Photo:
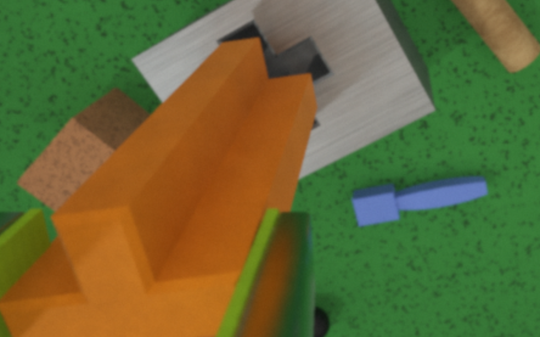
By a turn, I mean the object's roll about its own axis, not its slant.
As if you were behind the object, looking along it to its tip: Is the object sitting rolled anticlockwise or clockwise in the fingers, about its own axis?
anticlockwise
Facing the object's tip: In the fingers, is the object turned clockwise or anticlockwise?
clockwise
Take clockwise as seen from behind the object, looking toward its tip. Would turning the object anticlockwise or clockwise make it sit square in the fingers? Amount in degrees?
8° clockwise
